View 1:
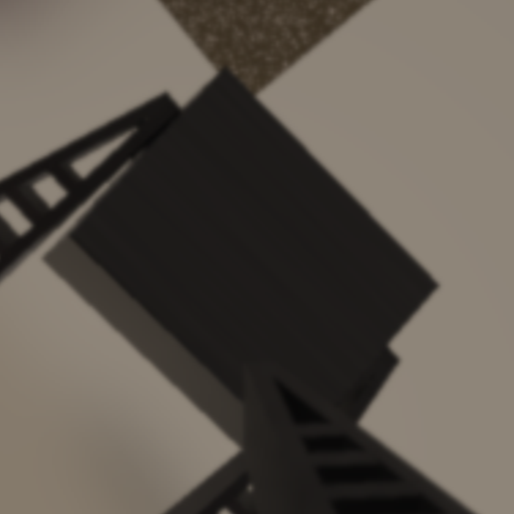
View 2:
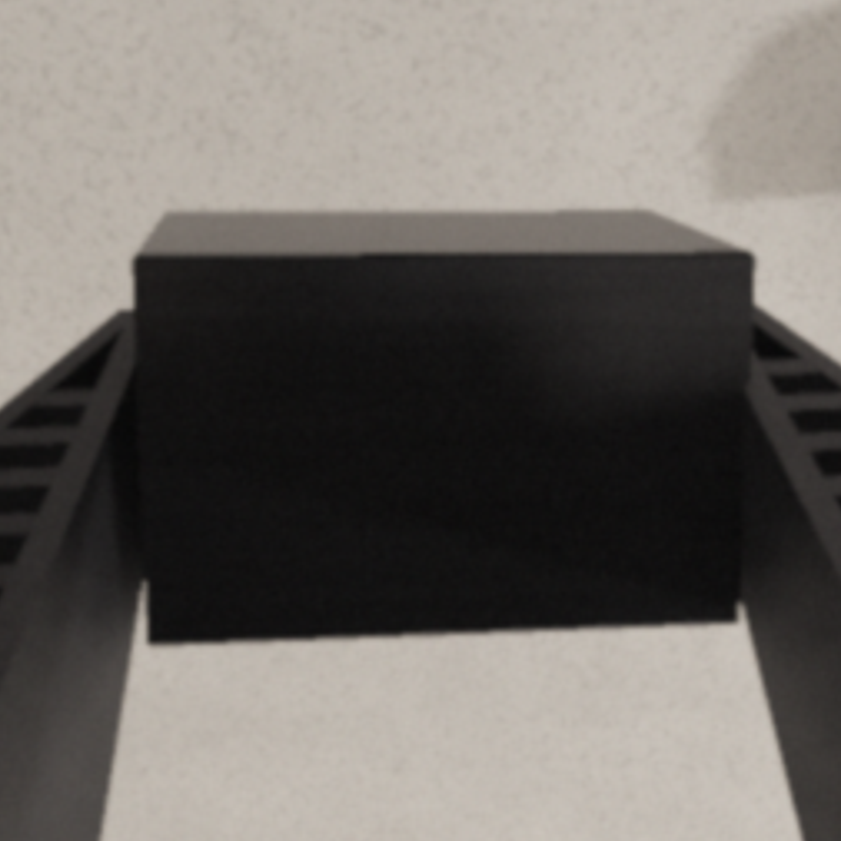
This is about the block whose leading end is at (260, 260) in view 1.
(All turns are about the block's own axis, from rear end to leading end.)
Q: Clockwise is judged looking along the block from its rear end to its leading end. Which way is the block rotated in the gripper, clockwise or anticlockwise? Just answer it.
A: clockwise
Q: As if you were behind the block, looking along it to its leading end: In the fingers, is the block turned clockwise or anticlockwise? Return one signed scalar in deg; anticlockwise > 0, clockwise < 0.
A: -5
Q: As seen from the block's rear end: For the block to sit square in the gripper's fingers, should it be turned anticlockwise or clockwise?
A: anticlockwise
